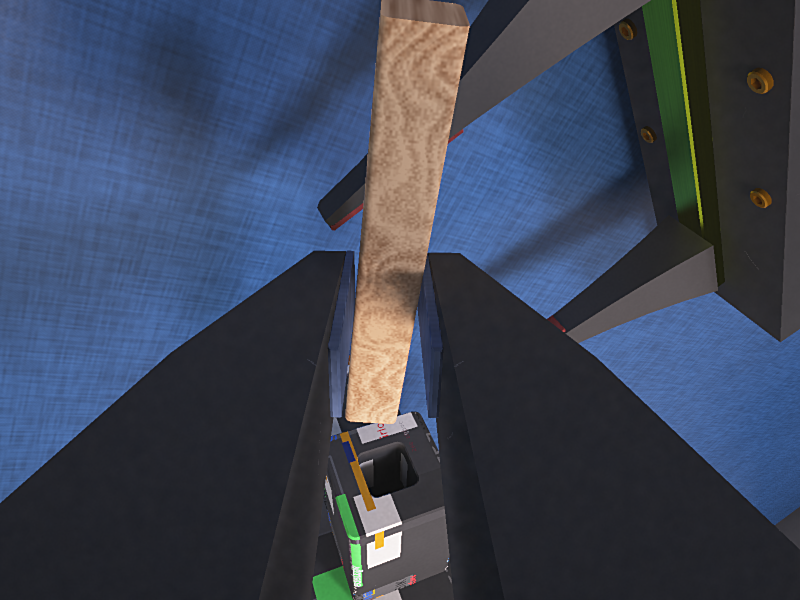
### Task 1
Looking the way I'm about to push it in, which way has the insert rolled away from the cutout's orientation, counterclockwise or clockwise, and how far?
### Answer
Clockwise, 21°.
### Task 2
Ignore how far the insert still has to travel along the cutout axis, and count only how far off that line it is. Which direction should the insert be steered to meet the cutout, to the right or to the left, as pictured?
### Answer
It should be steered to the right.
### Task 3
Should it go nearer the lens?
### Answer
Yes
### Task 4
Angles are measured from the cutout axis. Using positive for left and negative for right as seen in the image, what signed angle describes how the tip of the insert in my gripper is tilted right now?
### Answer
5°
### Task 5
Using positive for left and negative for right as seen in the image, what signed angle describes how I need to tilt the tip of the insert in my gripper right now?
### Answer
-5°
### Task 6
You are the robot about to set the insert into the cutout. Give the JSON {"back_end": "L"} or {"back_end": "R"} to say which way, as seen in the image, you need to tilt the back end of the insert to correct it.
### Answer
{"back_end": "L"}
